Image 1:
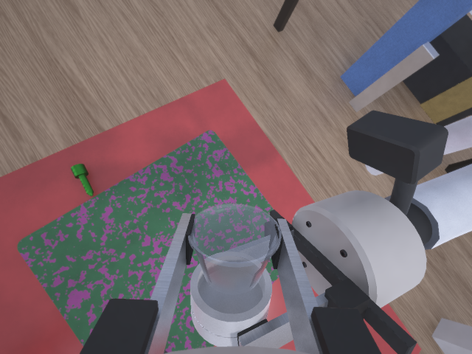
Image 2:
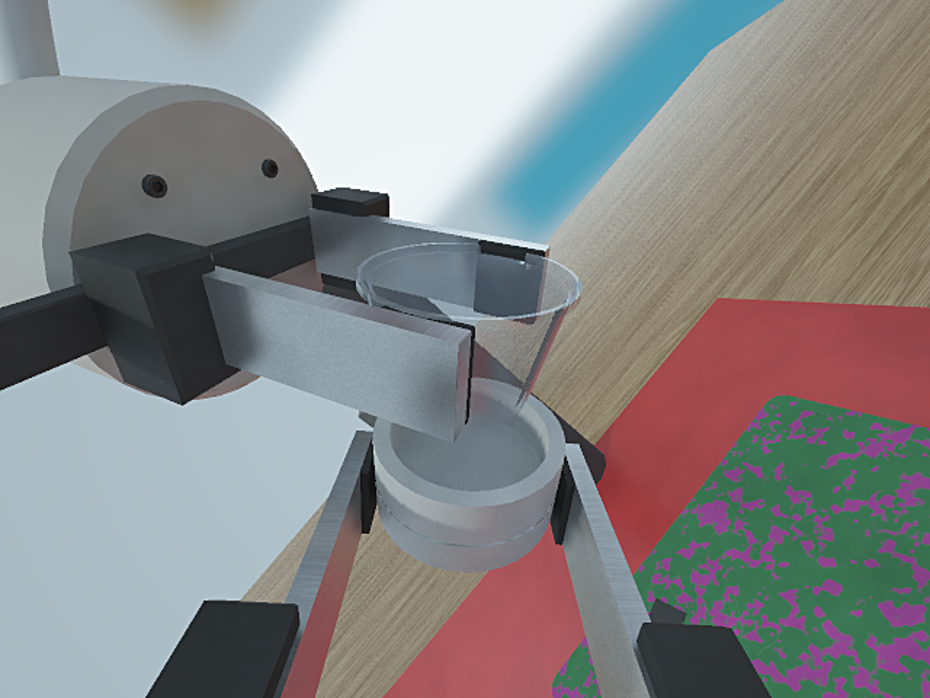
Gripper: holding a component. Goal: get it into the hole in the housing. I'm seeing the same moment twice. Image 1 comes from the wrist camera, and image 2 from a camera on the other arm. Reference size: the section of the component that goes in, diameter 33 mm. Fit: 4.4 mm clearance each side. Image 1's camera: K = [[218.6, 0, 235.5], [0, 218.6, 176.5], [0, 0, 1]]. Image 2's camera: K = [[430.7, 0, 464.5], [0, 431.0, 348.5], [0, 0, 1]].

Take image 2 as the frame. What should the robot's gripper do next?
It's lined up and straight, so push it straight in.
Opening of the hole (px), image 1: (231, 280)
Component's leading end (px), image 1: (232, 269)
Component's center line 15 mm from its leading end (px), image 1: (233, 249)
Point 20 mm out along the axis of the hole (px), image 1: (233, 256)
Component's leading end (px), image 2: (462, 386)
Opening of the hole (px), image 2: (469, 429)
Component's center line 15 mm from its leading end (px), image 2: (465, 332)
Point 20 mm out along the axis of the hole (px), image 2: (474, 365)
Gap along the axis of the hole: 12.8 mm
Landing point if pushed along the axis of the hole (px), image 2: (459, 425)
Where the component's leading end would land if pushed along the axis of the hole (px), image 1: (231, 284)

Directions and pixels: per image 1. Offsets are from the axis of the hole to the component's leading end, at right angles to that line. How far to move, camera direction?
2.9 mm away from the camera.
